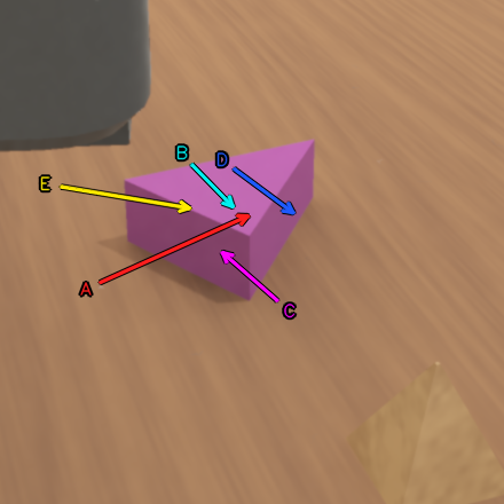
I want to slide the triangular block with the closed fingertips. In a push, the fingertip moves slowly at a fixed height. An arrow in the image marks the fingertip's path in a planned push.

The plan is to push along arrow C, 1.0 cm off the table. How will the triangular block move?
It slides, and turns clockwise by about 15° (seen from above).
